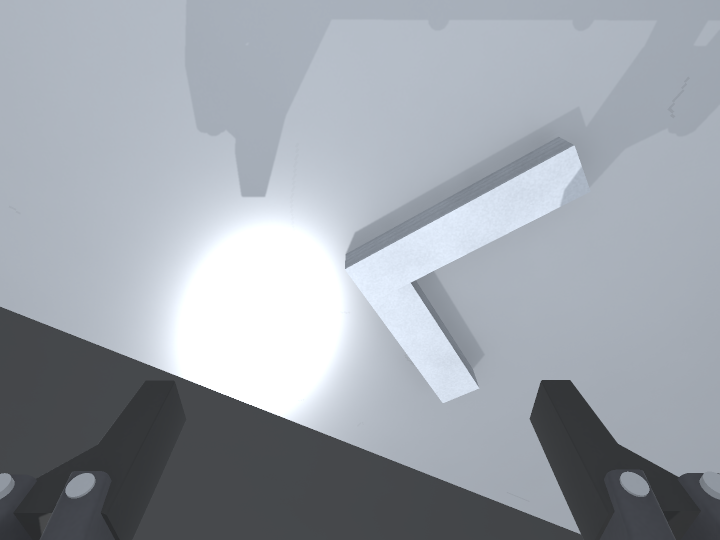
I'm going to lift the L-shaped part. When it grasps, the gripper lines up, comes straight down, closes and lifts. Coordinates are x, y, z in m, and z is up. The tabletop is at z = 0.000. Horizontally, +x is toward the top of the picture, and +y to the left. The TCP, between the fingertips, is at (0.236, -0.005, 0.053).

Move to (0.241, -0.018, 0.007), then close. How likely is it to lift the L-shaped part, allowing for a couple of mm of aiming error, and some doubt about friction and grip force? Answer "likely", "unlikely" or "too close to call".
too close to call

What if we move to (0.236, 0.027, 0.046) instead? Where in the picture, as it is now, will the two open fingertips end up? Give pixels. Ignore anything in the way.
(68, 381) and (404, 380)

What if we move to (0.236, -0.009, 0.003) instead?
(242, 292) and (493, 292)
